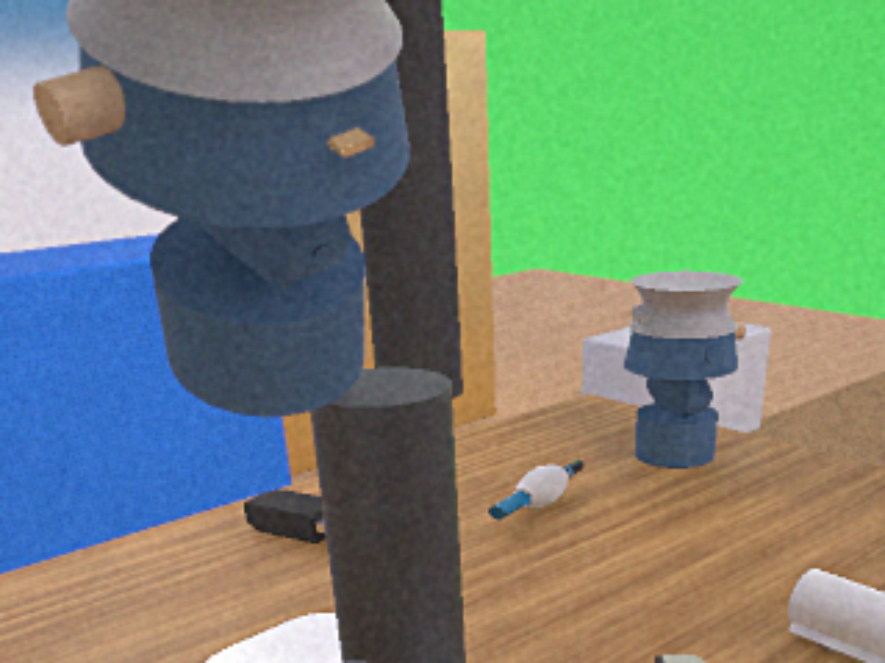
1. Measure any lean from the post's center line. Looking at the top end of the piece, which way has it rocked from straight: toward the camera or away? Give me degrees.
Toward the camera, 25°

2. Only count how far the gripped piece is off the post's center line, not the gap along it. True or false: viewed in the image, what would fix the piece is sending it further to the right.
True

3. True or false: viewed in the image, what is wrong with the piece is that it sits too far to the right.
False

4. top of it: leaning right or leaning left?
right

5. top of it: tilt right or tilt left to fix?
left
